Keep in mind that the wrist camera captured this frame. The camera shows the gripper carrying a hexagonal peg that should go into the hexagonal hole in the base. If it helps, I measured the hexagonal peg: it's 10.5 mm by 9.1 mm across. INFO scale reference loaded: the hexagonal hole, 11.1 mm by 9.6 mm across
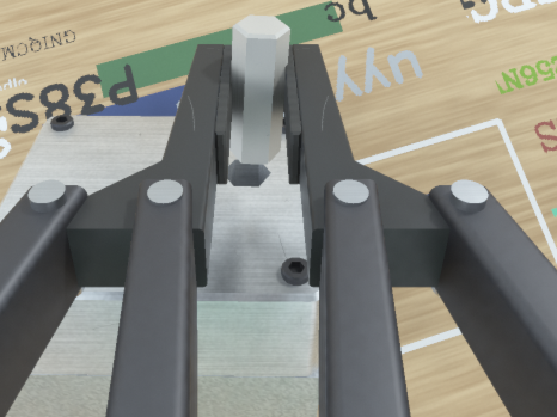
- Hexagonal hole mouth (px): [246, 172]
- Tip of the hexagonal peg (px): [254, 152]
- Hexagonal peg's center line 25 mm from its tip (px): [260, 43]
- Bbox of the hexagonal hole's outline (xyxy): [223, 159, 269, 186]
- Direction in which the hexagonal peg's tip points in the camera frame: [-0.05, 0.86, 0.50]
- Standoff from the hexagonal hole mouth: 11.9 mm
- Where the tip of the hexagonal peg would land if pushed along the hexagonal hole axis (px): [253, 196]
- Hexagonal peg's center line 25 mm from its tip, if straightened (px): [255, 42]
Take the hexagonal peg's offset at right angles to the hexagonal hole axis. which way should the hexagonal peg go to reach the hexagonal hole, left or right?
left
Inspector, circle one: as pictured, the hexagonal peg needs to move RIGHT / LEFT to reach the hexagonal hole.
Left
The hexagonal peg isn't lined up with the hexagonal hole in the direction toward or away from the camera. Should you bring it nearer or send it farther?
Farther
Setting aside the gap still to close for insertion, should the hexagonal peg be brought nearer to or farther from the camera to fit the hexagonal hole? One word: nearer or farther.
farther
